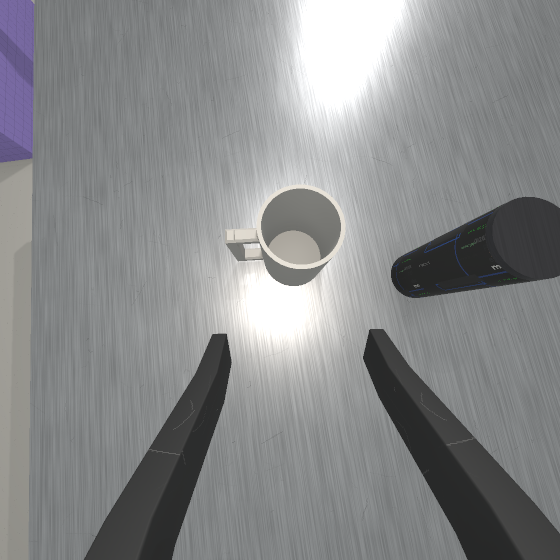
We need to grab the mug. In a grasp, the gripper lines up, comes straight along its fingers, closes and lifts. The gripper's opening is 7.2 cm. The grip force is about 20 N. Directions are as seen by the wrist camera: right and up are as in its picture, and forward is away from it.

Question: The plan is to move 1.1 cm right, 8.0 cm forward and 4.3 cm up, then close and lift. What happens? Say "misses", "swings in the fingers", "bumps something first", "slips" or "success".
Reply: slips

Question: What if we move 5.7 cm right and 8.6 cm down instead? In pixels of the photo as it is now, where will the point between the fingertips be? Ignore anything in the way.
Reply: (405, 509)

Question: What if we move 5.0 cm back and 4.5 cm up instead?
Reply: (309, 249)
